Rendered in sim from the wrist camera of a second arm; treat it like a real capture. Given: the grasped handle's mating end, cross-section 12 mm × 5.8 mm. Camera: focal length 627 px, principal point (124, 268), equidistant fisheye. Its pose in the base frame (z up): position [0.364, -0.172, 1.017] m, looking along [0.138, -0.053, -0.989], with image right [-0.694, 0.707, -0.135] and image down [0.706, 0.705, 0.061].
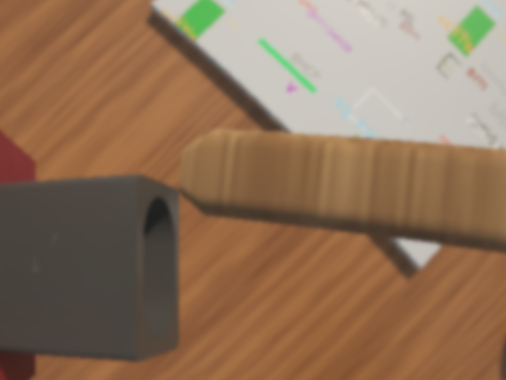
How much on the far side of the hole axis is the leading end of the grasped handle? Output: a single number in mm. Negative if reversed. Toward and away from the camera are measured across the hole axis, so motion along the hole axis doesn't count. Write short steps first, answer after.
Leading end at (186, 170), hole at (160, 268)
Gap along the axis ≈ 1.0 mm
Pushed straight in, it lands at (179, 171)
Its miss has a component of 22.5 px farther from the camera
Scale that way ≈ 2.38 px/mm
Offset = 22.5 / 2.38 = 9.5 mm
=> 9.5
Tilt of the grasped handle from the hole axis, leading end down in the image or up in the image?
Up
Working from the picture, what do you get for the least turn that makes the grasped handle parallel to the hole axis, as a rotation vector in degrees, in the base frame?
[-8, -10, 7]
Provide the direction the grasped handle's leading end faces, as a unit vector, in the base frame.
[0.54, -0.70, -0.46]
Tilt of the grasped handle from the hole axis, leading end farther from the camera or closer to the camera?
Farther
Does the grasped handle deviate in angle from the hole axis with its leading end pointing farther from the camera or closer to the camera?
Farther
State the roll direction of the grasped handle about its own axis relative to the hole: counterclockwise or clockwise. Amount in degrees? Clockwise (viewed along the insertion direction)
Counterclockwise, 1°
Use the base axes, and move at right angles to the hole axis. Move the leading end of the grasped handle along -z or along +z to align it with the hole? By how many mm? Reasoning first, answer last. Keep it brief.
Move down in the image ≈ 12.9 mm, along [0.69, 0.72, -0.02]
Move farther from the camera ≈ -9.4 mm, along [-0.20, 0.17, -0.97]
z: 12.9 × -0.02 + -9.4 × -0.97 = 8.9 mm
=> +z, 8.9 mm
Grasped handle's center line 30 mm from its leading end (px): (399, 189)
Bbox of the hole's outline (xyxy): [142, 196, 175, 340]
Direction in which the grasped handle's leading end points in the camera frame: [-0.81, -0.14, 0.57]
